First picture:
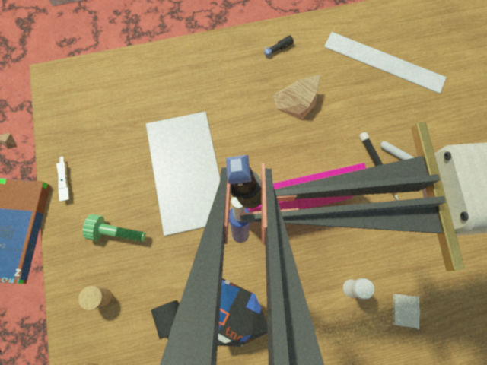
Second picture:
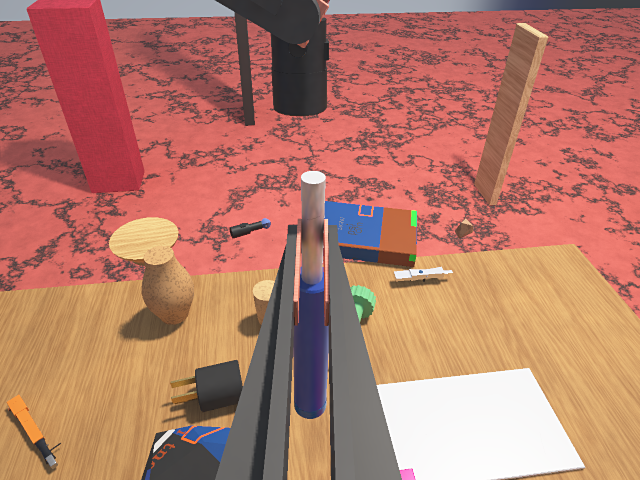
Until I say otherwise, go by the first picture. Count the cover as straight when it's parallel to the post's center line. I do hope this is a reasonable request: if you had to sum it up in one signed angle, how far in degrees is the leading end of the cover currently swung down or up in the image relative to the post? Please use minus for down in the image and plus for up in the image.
+2°
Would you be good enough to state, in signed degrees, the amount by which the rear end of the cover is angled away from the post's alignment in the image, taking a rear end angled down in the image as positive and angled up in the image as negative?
+2°
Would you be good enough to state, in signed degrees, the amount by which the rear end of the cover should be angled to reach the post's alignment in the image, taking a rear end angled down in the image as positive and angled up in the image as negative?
-2°
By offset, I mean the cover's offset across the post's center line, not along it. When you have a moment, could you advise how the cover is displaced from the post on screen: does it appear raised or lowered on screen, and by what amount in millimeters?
Lowered, 3 mm
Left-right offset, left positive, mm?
-6 mm
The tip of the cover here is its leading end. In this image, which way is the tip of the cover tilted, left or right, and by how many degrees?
Right, 8 degrees
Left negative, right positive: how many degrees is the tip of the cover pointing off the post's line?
8°
